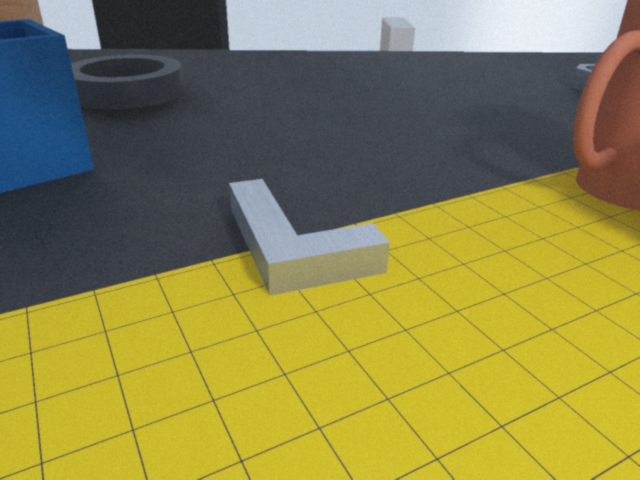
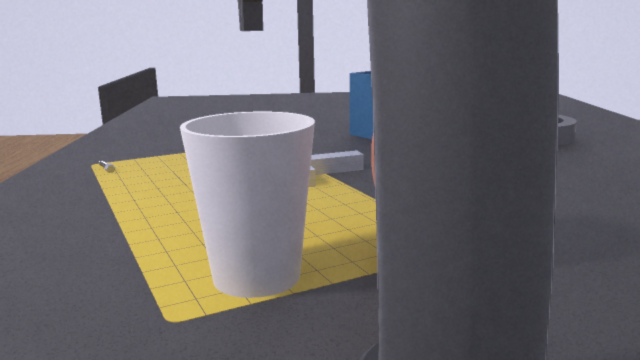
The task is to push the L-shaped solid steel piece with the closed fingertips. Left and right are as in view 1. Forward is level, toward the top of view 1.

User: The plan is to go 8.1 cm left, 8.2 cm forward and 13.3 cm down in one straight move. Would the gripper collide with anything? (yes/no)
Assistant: no
